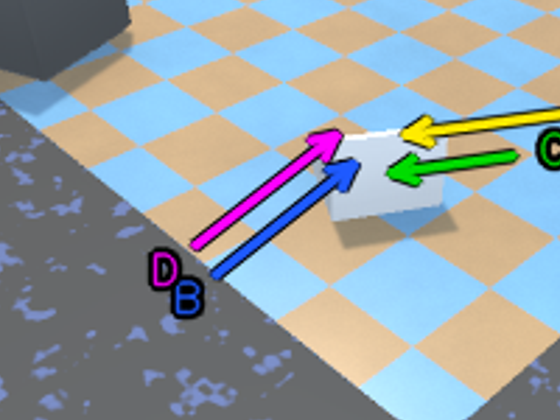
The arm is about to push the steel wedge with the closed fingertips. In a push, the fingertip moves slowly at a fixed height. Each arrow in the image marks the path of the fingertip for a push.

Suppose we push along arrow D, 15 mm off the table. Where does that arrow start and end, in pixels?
From (195, 245) to (336, 135)

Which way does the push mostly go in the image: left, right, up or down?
right

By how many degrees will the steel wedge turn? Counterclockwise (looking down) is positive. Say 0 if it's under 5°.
-28
